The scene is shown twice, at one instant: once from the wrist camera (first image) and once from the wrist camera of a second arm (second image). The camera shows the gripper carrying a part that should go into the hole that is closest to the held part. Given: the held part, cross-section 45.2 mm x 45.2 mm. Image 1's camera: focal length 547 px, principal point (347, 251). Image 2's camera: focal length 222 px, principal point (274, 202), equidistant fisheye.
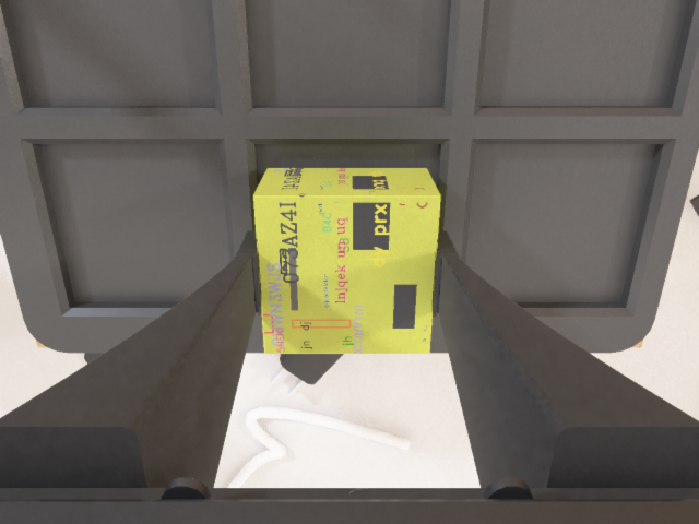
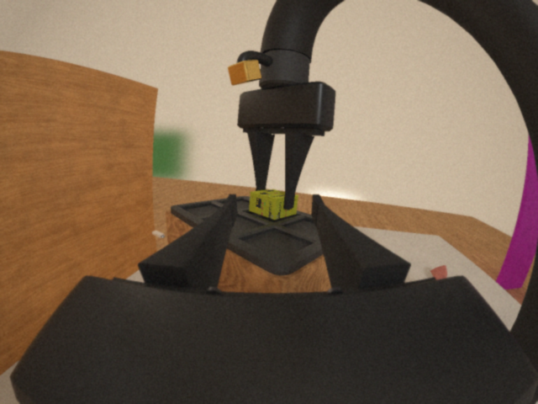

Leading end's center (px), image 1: (347, 241)
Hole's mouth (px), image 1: (347, 233)
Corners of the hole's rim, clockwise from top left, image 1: (253, 145), (442, 145), (431, 311), (264, 311)
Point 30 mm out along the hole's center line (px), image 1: (348, 277)
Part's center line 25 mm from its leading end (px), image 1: (347, 278)
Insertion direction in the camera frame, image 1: [0.00, -0.40, 0.92]
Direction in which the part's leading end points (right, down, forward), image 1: [0.00, -0.40, 0.92]
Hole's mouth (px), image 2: (271, 212)
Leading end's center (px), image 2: (272, 212)
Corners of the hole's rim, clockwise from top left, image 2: (243, 210), (270, 205), (299, 214), (273, 221)
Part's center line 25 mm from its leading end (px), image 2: (274, 194)
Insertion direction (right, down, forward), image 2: [-0.09, 0.97, 0.23]
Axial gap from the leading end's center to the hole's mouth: 0.2 mm
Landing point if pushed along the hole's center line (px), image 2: (272, 212)
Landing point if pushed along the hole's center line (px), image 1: (347, 241)
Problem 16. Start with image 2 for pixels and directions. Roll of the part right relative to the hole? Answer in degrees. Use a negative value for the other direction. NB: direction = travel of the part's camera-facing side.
0.0
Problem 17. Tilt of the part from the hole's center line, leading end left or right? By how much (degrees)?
0.0 degrees
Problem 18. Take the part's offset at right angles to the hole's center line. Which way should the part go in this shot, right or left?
It should go left.
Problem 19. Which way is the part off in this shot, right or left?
It's off to the right.
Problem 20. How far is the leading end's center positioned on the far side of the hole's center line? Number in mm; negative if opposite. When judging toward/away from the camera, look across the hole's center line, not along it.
+1.7
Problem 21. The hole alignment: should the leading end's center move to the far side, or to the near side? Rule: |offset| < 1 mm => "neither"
Near side
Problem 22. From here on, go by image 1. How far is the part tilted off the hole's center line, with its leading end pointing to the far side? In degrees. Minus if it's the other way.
0.0
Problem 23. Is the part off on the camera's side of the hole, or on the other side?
the other side
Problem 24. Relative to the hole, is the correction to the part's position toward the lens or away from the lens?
Toward the lens
